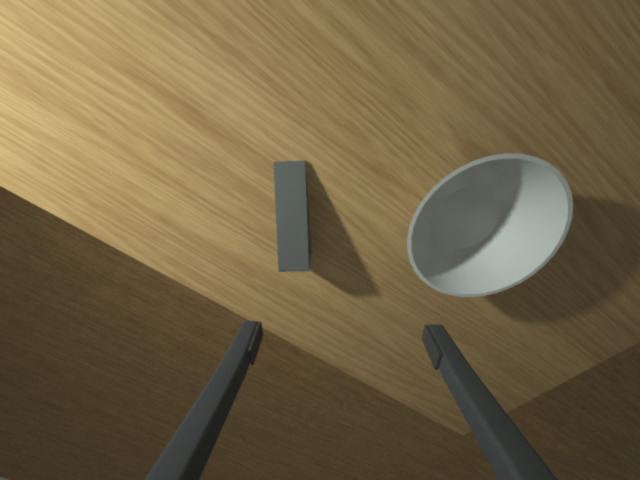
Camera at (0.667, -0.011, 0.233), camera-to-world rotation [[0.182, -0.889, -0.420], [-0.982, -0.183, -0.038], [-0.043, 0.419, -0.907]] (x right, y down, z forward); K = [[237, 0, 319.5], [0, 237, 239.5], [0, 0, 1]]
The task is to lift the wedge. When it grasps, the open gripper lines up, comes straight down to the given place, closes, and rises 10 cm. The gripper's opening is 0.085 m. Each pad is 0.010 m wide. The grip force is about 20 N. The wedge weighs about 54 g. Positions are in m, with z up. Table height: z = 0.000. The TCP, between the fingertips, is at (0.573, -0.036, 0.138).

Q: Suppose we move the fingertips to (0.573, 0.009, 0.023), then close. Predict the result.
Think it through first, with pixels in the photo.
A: Open fingertips: (248, 231) and (335, 231)
Their height above the table: 0.023 m
Way in: clear.
The fingers overlap it by 0.004 m from their tips.
Width at the pads: 0.029 m
Once gripped, the pads press on it head-on.
Weight: about 54 g
Center of mass: (293, 228), 0.001 m horizontally from the middle of where it's gripped
The pads can hold that.
Answer: It's held firmly, and lifts cleanly.

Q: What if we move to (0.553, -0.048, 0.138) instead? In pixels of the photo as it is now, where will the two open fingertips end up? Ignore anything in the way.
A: (280, 358) and (429, 362)

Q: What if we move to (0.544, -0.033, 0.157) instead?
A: (242, 397) and (409, 403)
